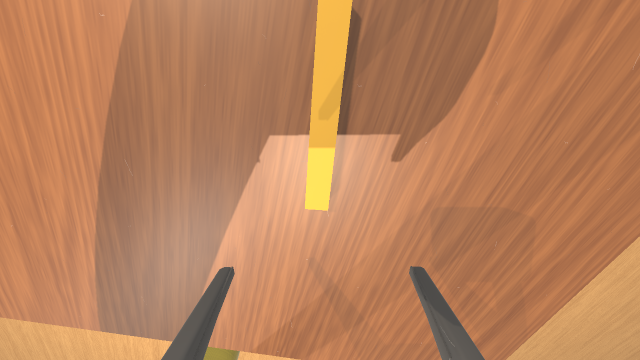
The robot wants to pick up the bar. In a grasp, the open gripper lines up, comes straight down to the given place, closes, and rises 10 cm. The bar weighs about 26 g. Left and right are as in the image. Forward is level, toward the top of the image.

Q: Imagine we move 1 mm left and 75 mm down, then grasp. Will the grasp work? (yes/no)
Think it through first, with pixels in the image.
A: Open fingertips: [263, 193] and [376, 193]
Their height above the table: 3 mm
Way in: clear.
The fingers overlap it by 10 mm from their tips.
Width at the pads: 17 mm
Once gripped, the pads press on it head-on.
Weight: about 26 g
Center of mass: [323, 121], 57 mm horizontally from the middle of where it's gripped
The pads can hold that.
Answer: yes
